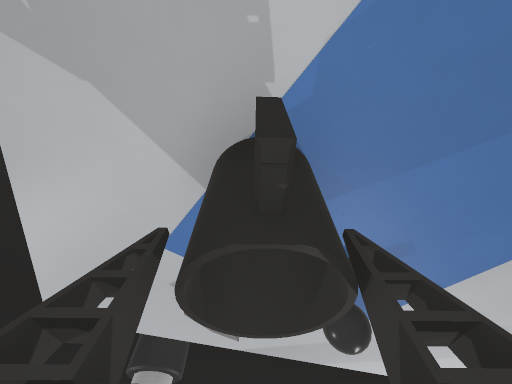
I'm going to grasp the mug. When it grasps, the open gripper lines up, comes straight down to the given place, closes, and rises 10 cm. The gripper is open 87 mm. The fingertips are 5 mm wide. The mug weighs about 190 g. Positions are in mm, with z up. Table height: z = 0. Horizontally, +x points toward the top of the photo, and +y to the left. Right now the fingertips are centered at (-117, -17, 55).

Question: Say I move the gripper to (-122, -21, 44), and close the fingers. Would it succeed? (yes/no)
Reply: yes

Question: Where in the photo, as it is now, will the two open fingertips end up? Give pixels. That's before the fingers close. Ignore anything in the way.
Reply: (184, 222) and (342, 224)

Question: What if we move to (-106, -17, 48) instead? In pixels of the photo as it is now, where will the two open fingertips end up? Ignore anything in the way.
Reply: (167, 204) and (344, 205)

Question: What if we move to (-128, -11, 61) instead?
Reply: (158, 254) and (330, 255)
